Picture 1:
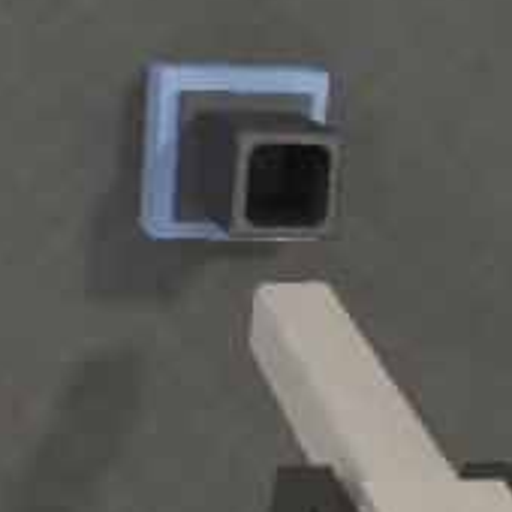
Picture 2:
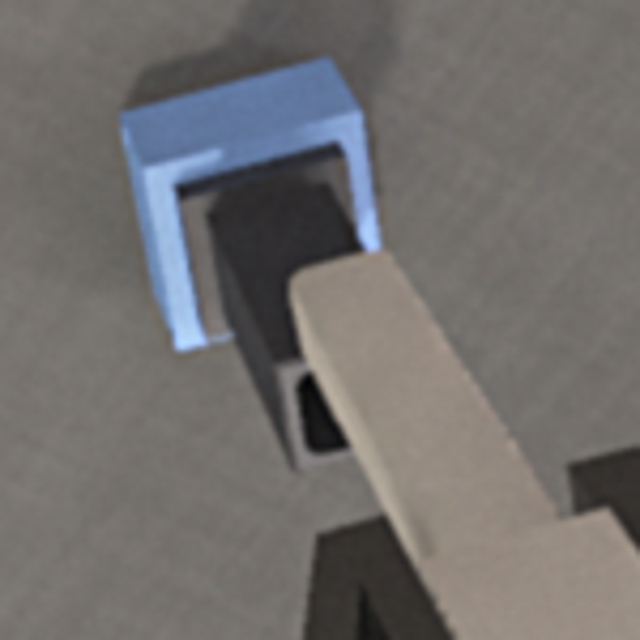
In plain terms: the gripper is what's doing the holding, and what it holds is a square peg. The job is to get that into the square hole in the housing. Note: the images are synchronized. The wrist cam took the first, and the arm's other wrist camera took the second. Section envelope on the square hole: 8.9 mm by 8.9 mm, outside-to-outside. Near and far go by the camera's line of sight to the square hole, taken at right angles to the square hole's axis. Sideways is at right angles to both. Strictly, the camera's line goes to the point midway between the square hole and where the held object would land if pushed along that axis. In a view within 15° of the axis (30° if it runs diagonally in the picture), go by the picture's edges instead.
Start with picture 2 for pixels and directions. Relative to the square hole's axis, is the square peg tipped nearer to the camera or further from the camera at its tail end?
nearer
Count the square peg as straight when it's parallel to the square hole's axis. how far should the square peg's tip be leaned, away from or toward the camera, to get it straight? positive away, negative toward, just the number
-10°
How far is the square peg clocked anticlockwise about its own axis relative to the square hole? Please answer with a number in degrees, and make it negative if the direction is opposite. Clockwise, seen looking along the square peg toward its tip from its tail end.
+2
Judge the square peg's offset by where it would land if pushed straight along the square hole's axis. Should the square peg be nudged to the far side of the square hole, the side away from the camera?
Yes
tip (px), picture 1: (290, 319)
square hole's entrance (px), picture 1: (287, 185)
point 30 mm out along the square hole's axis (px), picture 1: (354, 226)
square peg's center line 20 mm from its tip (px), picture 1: (335, 395)
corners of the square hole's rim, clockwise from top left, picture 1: (249, 142), (332, 144), (325, 228), (243, 226)
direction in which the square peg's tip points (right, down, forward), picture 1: [-0.06, -0.44, 0.90]
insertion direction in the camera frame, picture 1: [-0.03, -0.27, 0.96]
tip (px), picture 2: (348, 307)
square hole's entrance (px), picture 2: (351, 404)
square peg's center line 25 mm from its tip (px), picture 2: (426, 440)
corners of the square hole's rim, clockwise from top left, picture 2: (292, 374), (398, 346), (409, 432), (306, 460)
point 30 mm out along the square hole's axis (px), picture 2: (462, 627)
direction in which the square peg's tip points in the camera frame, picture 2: [-0.06, -0.44, 0.90]
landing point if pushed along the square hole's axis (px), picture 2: (329, 271)
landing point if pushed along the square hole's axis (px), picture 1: (280, 309)
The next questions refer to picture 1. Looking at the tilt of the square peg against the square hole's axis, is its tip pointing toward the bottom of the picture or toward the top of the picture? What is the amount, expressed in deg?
10° up
